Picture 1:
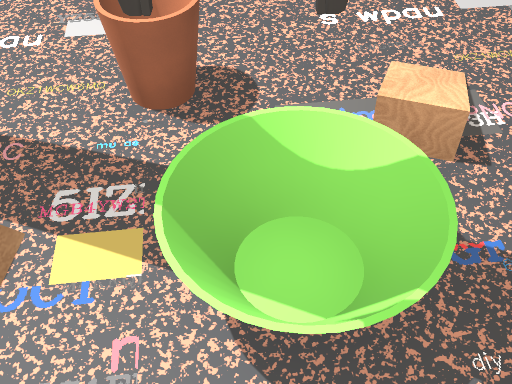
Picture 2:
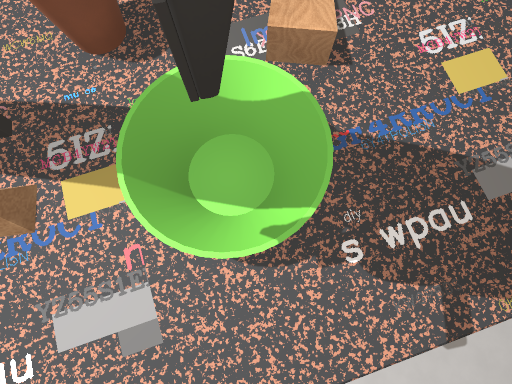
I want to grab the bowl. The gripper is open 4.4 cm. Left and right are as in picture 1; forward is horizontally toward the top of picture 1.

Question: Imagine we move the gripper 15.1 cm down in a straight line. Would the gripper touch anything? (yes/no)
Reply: yes
